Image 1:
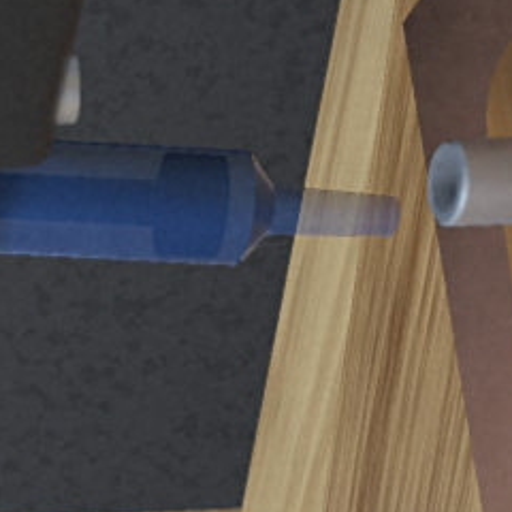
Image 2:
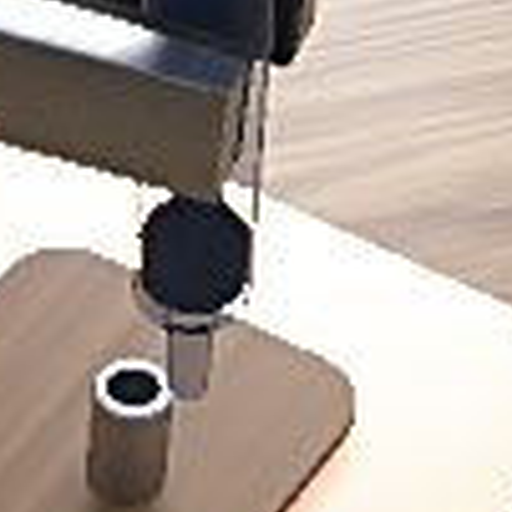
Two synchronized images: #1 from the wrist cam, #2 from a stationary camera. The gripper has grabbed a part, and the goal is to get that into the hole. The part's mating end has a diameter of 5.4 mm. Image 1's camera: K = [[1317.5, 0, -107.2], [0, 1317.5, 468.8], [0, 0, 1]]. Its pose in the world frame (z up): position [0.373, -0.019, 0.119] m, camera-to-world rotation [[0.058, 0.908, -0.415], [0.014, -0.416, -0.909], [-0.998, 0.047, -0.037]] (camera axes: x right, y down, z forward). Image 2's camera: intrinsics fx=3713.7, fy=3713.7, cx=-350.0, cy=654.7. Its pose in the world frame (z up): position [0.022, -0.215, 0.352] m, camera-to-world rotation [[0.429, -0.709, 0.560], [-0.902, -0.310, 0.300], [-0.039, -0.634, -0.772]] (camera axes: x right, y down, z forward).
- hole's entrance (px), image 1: [444, 183]
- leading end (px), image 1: [392, 216]
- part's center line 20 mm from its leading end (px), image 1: [208, 206]
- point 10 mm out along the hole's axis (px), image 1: [350, 186]
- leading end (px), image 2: [187, 385]
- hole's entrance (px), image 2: [133, 387]
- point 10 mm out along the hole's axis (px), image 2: [139, 323]
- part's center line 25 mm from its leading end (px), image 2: [195, 236]
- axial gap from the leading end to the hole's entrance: 3.2 mm
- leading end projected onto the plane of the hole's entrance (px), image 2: [185, 405]
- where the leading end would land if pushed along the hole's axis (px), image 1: [421, 215]
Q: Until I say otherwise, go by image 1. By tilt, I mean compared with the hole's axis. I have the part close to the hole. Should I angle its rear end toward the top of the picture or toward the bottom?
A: Bottom
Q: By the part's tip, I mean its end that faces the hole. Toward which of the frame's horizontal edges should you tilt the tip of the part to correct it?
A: Toward the top edge
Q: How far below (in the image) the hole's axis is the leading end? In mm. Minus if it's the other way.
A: 3.3
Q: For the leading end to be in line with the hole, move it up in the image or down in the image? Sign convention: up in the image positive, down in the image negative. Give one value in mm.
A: 3.3
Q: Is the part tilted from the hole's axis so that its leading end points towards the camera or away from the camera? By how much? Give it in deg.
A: 4° towards
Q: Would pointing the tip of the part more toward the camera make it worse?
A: Yes
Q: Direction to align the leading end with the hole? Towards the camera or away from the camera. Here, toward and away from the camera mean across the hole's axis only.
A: towards
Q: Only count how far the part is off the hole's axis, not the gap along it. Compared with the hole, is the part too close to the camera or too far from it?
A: Too far
